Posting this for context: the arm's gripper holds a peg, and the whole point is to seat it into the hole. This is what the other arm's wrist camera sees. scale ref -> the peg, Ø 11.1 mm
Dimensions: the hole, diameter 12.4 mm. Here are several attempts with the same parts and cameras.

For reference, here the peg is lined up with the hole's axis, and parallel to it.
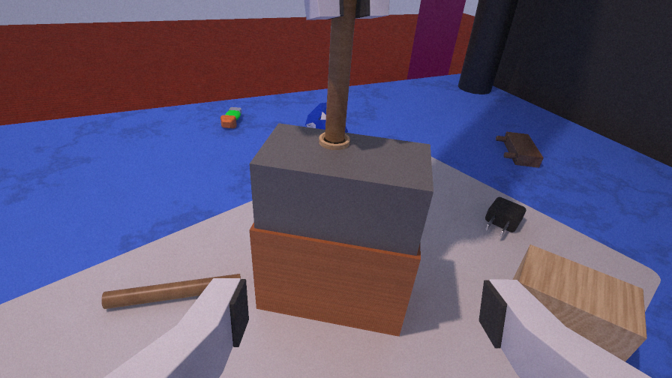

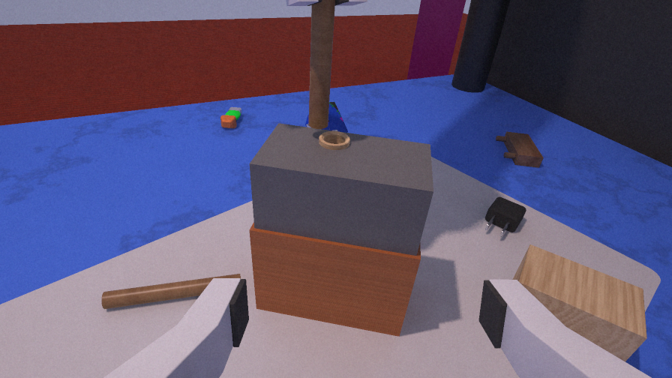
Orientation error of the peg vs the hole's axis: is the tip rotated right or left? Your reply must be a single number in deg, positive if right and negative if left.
0
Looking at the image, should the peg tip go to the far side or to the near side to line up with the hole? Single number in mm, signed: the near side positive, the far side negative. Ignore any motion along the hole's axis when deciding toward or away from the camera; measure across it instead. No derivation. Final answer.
6.6
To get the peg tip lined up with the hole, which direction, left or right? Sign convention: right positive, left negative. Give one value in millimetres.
9.7
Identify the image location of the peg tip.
(318, 124)

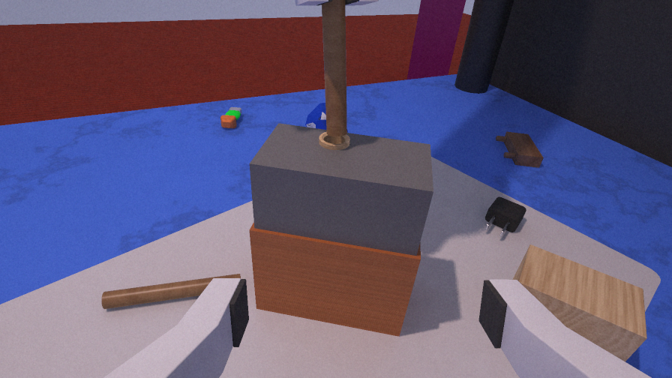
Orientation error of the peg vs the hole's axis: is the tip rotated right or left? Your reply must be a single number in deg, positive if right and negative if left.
6
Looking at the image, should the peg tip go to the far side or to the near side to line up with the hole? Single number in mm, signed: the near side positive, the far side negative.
-4.7
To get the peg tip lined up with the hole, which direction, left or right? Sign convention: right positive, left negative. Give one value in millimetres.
-1.0
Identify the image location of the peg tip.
(336, 133)

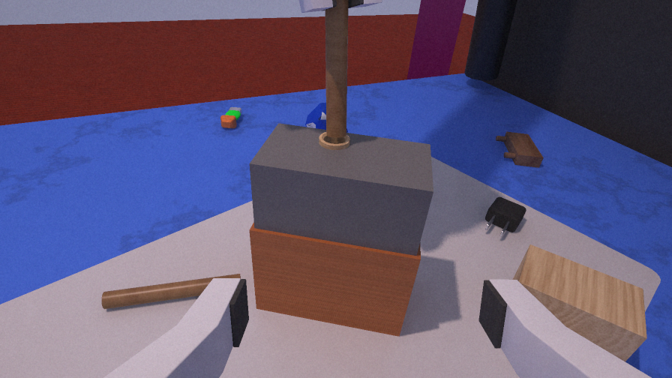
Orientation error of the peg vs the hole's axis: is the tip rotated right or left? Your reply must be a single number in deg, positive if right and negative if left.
4
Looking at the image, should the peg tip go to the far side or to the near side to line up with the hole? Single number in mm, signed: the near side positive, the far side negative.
-1.9
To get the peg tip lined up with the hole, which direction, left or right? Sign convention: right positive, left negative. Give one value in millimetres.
-0.8
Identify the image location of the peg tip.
(336, 134)
